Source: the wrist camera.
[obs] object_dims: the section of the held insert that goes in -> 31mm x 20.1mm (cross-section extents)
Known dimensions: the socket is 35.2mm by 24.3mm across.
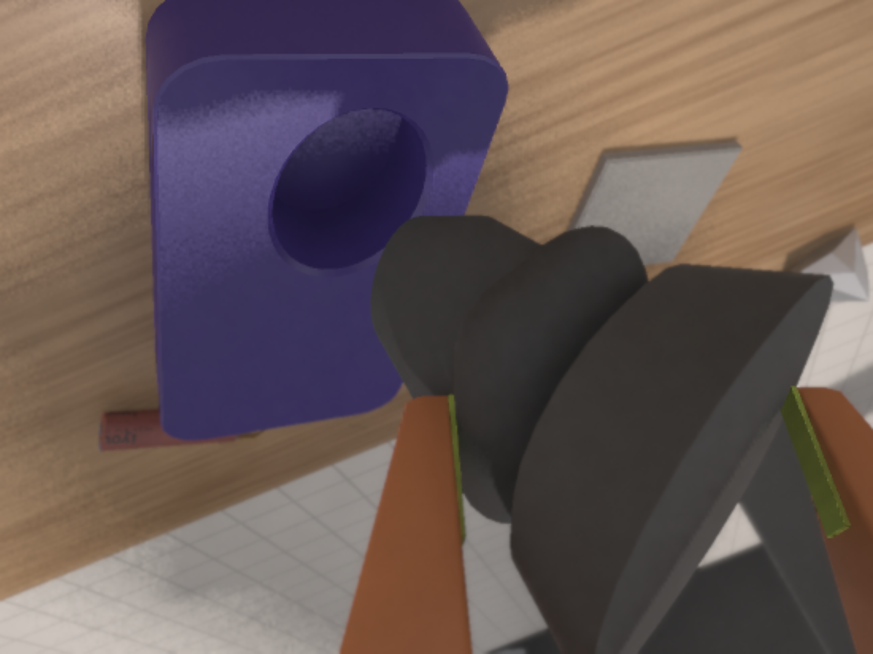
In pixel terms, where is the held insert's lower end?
(409, 284)
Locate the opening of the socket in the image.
(351, 201)
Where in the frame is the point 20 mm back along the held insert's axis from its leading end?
(532, 367)
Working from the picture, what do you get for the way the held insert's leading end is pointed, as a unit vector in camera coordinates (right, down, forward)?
[-0.69, -0.40, 0.60]
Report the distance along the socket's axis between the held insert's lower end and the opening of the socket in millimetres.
21 mm
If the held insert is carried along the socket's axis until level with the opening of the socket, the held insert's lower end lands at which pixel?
(368, 172)
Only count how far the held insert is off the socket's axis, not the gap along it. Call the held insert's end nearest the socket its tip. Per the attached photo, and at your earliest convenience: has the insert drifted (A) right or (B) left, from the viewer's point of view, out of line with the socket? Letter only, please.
A
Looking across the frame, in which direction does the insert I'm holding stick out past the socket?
To the right.
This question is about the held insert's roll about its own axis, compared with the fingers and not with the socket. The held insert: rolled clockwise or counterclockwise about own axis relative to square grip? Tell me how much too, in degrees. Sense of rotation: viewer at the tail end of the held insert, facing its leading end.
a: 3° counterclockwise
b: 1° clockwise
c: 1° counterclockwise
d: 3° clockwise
a
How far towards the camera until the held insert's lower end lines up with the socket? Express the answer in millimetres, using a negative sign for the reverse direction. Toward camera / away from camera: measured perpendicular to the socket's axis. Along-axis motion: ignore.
-5
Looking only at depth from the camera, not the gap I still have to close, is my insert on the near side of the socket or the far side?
It's on the near side.
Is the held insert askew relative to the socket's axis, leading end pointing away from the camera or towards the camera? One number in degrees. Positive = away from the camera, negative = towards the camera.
3
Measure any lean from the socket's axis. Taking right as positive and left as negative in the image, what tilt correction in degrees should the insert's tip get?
30°
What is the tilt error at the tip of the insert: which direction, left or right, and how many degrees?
Left, 30°
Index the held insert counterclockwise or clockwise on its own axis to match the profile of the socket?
Clockwise
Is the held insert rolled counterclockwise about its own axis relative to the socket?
Yes
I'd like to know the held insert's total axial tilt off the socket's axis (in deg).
30
